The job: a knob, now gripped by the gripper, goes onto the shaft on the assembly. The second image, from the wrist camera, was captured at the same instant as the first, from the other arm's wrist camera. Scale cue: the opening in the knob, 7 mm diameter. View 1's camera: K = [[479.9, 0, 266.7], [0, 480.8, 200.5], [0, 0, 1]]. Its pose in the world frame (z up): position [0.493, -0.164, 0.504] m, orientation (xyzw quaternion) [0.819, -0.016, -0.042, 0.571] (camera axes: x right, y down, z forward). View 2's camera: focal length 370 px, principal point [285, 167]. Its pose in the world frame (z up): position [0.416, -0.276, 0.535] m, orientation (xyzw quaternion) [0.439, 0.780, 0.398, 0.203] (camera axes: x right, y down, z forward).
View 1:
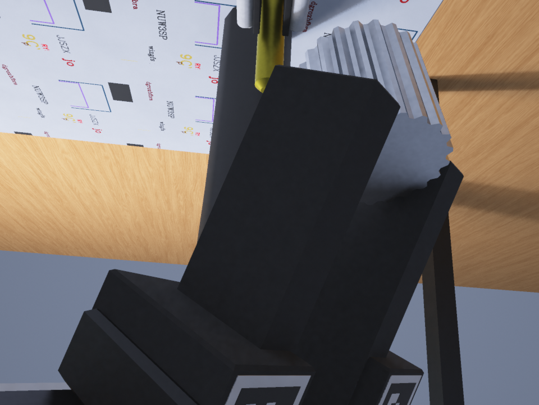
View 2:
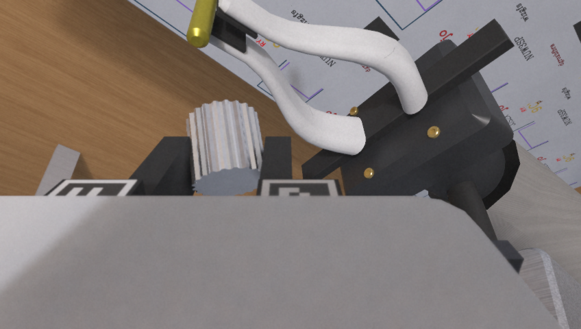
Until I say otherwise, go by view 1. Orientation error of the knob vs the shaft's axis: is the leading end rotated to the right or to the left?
left

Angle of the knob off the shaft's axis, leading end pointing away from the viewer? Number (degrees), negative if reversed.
17

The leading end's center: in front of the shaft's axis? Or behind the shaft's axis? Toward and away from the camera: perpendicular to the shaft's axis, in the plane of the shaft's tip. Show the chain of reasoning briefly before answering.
View 1: leading end at [357, 73], shaft at [268, 90]
View 2: leading end at [222, 120], shaft at [197, 41]
Let g be the gap along the axis, d the offset away from view 1's camera, and s the offset to the right in view 1
s ≈ 18.9 mm
In view 1 it looks -4.1 mm out along the axis: 0.86 g + 0.51 d - 0.05 s = -4.1
In view 2 it looks 14.0 mm across the axis (right is positive): -0.98 d - 0.17 s = 14.0
Solving: g = 6.7 mm, d = -17.6 mm
So: in front
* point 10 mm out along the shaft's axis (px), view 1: [266, 129]
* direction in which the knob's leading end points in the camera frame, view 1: [-0.05, -0.82, 0.58]
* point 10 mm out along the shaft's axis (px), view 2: [191, 62]
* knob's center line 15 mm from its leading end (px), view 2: [227, 160]
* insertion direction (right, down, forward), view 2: [0.00, -0.79, 0.61]
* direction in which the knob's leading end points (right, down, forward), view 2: [-0.18, -0.90, 0.39]
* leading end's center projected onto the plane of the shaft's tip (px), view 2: [224, 106]
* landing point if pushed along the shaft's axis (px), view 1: [357, 43]

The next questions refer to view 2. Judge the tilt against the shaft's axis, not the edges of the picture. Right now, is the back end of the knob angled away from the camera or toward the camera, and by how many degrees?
Away from the camera, 11 degrees

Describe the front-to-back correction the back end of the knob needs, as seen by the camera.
Leaning toward the camera
